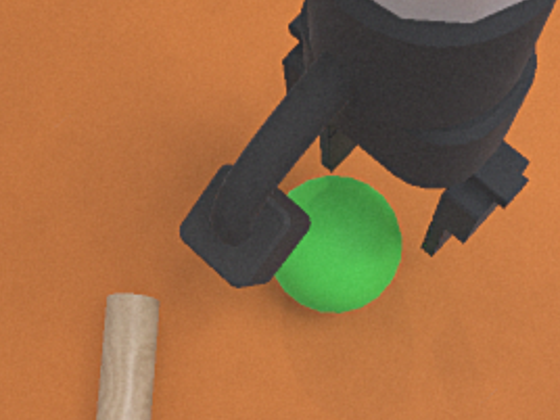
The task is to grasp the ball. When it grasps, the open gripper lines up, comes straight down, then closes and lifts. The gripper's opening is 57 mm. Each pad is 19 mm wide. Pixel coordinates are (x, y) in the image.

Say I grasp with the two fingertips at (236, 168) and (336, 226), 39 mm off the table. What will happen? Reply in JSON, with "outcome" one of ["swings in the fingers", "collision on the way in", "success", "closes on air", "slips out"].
{"outcome": "collision on the way in"}
